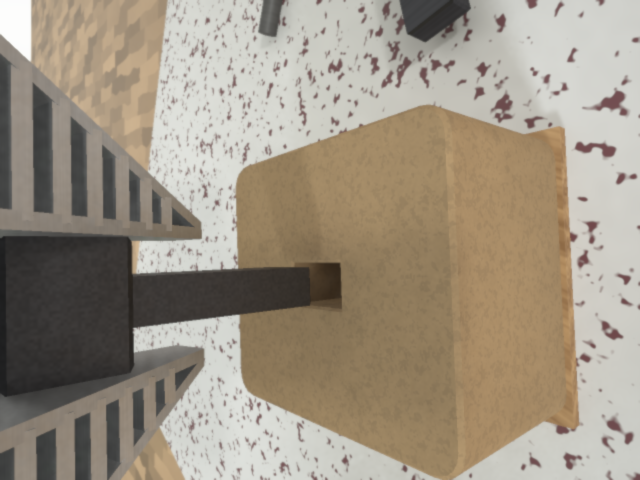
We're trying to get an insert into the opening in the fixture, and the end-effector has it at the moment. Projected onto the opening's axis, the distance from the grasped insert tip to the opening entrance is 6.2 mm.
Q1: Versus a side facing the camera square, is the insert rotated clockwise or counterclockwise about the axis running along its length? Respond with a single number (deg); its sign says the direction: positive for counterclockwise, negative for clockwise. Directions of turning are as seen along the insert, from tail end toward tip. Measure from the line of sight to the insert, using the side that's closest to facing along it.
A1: -5
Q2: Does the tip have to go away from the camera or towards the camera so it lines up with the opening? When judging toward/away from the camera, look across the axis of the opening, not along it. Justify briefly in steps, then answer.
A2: Tip at [290, 284], opening at [314, 284]
Gap along the axis ≈ 6.2 mm
Pushed straight in, it lands at [312, 283]
Its miss has a component of 2.0 px away from the camera
Scale that way ≈ 2.73 px/mm
Offset = 2.0 / 2.73 = 0.7 mm
Answer: towards
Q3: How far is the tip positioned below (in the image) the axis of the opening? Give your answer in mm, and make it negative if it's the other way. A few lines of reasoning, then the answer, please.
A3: Tip at [290, 284], opening at [314, 284]
Gap along the axis ≈ 6.2 mm
Pushed straight in, it lands at [312, 283]
Its miss has a component of 1.7 px up in the image
Scale that way ≈ 4.35 px/mm
Offset = 1.7 / 4.35 = 0.4 mm
Answer: -0.4
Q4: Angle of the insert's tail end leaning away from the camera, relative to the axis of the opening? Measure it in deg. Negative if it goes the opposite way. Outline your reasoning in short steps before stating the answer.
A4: If it were straight, the insert would be seen about 54° from end-on
It's seen about 53° from end-on
Its tail end leans 54 - 53 = 1° towards the camera, so its tip points away from the camera
Answer: -1
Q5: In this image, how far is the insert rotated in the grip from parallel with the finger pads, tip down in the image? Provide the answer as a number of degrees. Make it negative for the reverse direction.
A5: 0
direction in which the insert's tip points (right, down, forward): [0.77, 0.00, 0.64]
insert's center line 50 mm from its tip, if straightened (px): [19, 309]
